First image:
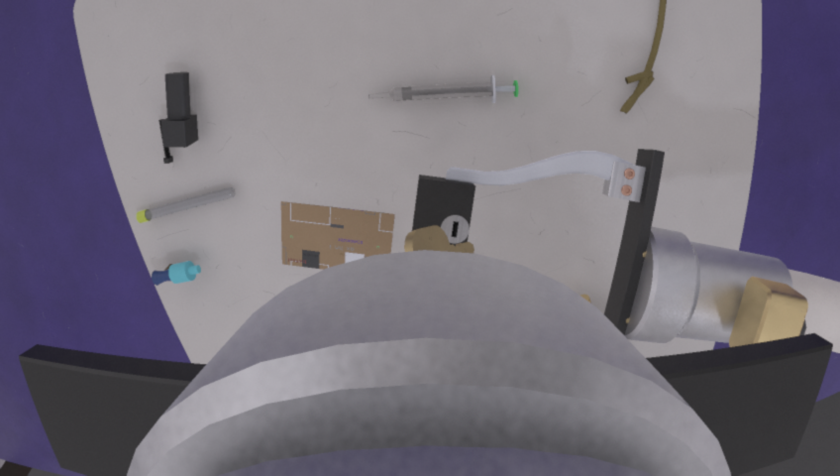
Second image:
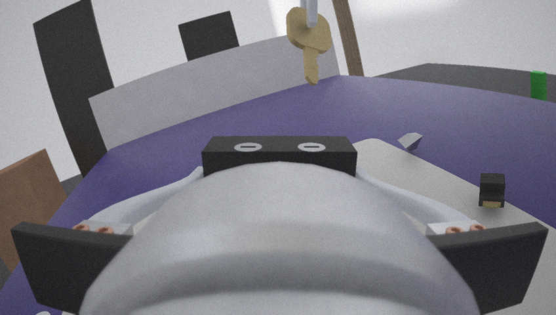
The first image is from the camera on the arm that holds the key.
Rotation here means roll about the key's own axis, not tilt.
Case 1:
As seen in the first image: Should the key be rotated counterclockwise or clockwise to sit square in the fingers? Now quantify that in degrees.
17° clockwise
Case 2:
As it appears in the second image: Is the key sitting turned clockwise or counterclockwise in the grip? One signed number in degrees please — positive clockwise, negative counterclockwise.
17
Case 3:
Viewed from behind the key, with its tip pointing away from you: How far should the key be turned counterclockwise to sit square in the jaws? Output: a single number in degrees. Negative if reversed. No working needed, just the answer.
-17
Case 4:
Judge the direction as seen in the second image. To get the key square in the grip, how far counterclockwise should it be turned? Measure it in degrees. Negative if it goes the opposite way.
17
